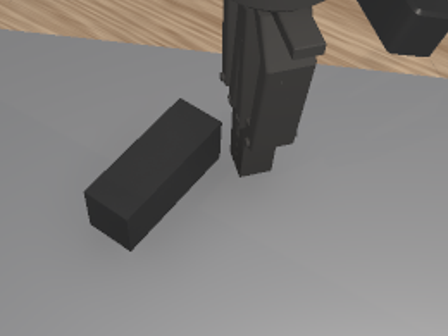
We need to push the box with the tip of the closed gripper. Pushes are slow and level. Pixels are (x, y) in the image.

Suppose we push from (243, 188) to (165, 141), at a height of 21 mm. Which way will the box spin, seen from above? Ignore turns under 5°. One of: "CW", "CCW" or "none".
CCW
